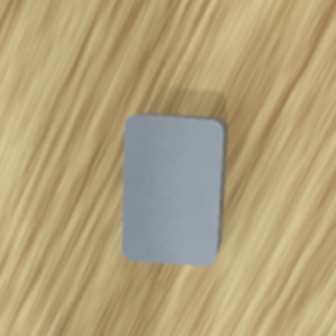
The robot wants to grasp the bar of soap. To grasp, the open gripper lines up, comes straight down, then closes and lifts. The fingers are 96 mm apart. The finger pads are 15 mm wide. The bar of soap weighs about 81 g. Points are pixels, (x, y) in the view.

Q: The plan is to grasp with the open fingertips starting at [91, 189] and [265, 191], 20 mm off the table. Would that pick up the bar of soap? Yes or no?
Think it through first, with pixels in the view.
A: Way in: clear.
The fingers overlap it by 4 mm from their tips.
Width at the pads: 52 mm
Once gripped, the pads press on it head-on.
Weight: about 81 g
Center of mass: [176, 187], 0 mm horizontally from the middle of where it's gripped
The pads can hold that.
Answer: Yes
